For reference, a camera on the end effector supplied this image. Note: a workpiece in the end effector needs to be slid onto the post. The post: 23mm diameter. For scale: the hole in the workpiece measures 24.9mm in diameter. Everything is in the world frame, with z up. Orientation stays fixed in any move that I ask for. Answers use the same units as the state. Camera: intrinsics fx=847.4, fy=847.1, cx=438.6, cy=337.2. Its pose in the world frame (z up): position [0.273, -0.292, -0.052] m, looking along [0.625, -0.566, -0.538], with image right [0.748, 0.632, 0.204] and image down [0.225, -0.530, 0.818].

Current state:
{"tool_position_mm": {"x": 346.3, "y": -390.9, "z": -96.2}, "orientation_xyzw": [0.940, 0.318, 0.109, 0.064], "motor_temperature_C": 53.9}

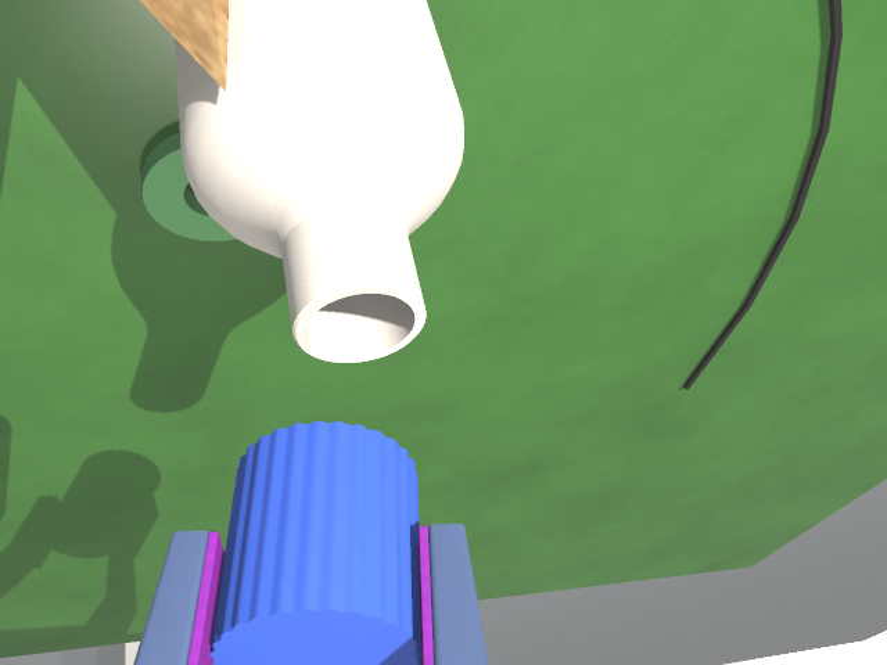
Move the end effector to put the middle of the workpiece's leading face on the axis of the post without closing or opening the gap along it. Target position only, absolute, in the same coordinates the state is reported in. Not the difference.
{"x": 349.4, "y": -380.0, "z": -96.2}
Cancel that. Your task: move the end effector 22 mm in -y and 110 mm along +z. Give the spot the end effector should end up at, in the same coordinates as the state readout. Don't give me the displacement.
{"x": 346.3, "y": -412.9, "z": 13.8}
